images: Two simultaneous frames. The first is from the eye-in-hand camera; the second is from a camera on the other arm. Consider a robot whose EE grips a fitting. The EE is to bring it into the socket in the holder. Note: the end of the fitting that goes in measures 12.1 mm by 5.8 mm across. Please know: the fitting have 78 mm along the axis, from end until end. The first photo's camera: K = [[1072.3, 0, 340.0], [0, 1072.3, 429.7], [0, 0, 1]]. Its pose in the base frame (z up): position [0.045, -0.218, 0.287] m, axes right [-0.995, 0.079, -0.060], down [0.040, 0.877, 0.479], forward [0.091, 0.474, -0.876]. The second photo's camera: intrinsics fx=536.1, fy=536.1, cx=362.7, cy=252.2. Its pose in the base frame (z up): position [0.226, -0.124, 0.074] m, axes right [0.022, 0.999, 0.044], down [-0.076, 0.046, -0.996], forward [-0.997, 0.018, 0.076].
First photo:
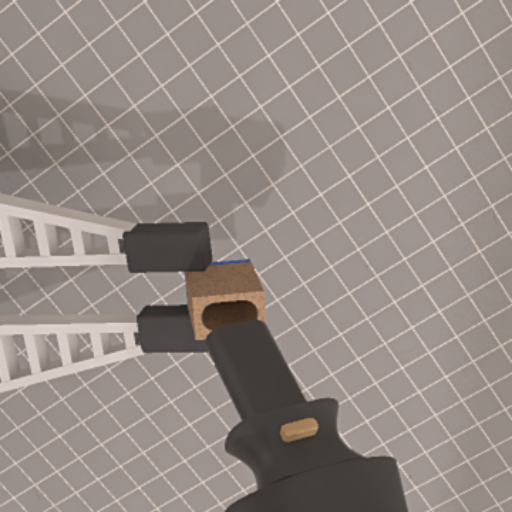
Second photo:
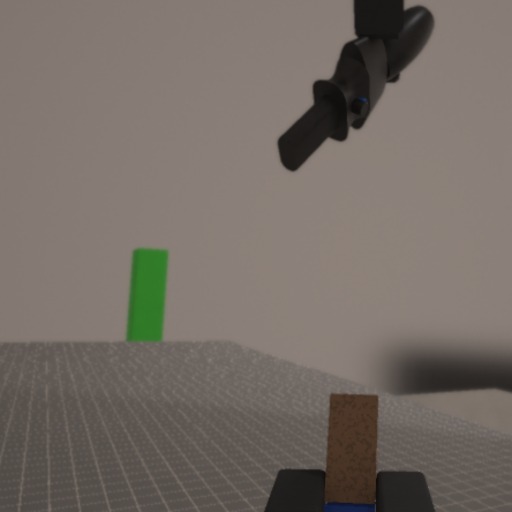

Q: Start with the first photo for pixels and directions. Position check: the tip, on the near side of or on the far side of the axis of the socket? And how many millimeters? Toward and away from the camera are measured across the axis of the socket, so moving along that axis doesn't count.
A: 22.0 mm to the near side
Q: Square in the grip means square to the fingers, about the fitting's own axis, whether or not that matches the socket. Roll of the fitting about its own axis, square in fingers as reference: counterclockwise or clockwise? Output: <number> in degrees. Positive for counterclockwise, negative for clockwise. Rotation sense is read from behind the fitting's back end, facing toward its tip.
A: -15
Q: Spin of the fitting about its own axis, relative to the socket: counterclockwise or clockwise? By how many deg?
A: 4° clockwise
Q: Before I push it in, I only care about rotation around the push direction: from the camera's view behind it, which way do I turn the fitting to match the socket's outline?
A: Counterclockwise
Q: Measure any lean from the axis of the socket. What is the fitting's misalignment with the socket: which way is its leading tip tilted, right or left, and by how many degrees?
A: Left, 7 degrees
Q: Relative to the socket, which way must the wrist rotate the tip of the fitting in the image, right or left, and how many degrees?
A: Right, 7 degrees
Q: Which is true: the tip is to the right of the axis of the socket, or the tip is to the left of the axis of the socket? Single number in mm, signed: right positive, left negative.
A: -0.1
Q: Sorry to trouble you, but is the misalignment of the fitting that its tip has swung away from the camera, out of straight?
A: No
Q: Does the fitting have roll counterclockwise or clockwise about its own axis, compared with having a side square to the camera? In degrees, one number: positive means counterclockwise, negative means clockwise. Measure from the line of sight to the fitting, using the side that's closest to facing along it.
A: -24
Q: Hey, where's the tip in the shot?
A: (235, 333)
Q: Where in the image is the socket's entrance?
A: (229, 315)
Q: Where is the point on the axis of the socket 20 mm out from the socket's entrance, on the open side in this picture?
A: (240, 347)
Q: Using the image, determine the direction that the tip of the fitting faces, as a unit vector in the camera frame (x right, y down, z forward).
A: [-0.42, -0.78, 0.45]
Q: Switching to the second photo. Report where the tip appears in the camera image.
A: (286, 155)
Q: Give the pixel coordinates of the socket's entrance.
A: (355, 397)
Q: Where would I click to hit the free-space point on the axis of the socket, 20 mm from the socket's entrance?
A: (359, 316)
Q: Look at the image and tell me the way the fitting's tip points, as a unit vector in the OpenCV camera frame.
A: [-0.53, 0.69, -0.49]
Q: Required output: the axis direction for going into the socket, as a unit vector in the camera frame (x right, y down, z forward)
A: [-0.04, 0.94, -0.34]
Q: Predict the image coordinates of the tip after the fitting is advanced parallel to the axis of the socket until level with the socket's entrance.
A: (263, 392)
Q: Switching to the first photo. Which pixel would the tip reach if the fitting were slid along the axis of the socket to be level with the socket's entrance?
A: (201, 231)
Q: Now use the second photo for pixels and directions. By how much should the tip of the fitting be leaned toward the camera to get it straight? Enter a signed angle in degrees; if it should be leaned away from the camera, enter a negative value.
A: -12°
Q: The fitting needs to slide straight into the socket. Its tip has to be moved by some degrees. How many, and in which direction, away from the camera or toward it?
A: 12 degrees, away from the camera.
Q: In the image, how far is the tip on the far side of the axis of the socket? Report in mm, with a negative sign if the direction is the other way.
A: -2.4
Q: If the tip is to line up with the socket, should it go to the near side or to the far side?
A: far side
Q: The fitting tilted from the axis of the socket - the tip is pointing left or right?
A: left
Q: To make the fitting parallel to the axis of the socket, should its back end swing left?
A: yes
